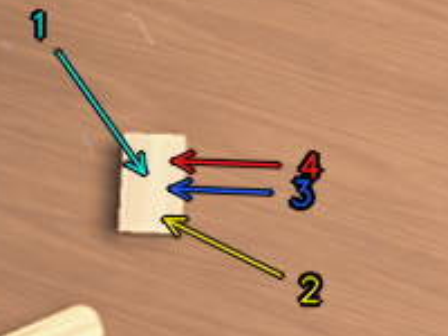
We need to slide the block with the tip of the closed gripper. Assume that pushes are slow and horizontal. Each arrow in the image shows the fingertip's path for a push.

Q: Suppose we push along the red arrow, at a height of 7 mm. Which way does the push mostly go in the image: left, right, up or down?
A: left

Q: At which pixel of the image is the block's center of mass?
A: (154, 186)

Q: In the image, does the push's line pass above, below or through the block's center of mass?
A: Above it

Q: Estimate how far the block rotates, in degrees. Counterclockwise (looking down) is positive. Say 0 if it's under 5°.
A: 34
